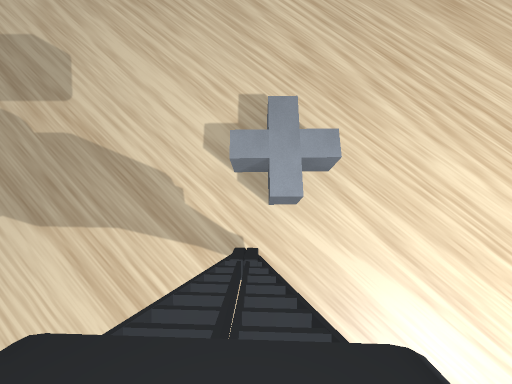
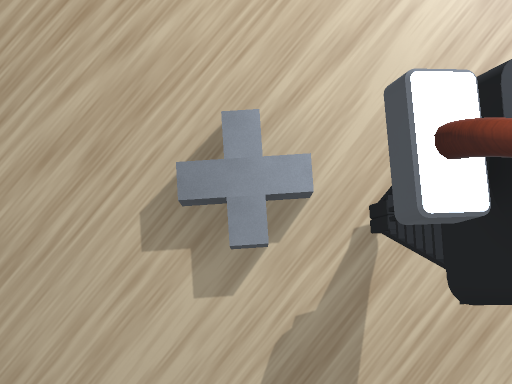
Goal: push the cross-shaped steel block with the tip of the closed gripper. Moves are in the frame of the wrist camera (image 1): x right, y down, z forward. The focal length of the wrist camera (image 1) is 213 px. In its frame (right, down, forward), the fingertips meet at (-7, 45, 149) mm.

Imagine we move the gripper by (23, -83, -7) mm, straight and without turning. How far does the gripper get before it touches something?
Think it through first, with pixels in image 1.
Path of the gripper's tip: (246, 256) to (279, 136)
Height above the table: 12 mm to 38 mm
After 37 mm, a finger hits the cross-shaped steel block at (269, 197).
Answer: About 37 mm
